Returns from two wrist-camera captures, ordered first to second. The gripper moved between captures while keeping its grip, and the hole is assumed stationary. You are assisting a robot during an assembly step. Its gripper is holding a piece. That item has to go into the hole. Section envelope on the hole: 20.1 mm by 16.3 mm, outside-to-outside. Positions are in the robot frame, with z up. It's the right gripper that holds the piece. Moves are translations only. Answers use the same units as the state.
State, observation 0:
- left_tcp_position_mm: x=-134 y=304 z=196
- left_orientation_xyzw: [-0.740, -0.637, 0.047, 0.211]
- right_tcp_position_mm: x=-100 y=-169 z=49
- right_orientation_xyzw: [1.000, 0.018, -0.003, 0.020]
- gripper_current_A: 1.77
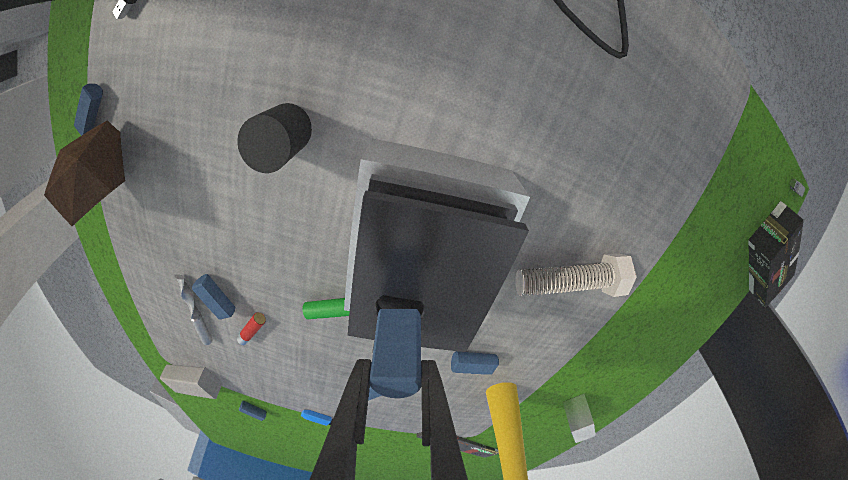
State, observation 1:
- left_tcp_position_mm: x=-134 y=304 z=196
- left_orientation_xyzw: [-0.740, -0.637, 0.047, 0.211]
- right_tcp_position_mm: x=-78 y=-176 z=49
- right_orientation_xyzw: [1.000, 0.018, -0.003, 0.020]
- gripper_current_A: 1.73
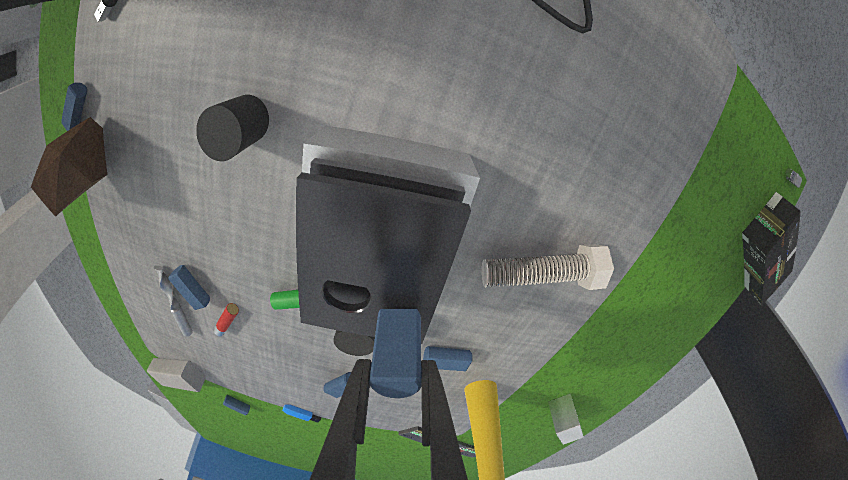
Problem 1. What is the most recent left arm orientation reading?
[-0.740, -0.637, 0.047, 0.211]
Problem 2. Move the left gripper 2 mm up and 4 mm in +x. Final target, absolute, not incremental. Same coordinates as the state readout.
x=-130 y=304 z=198
